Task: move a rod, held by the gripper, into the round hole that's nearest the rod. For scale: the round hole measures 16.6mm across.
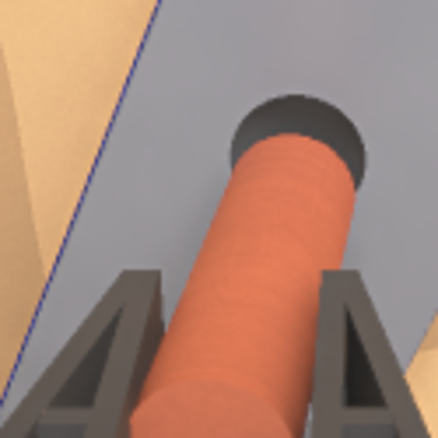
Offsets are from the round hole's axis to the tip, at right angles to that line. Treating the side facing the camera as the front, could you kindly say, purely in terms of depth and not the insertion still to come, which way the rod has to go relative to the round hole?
Toward the front
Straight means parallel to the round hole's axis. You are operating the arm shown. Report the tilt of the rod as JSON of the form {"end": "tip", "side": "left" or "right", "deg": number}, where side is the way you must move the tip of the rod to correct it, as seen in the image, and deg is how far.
{"end": "tip", "side": "left", "deg": 2}
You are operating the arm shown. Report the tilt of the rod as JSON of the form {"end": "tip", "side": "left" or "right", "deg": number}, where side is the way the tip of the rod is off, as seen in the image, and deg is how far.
{"end": "tip", "side": "right", "deg": 2}
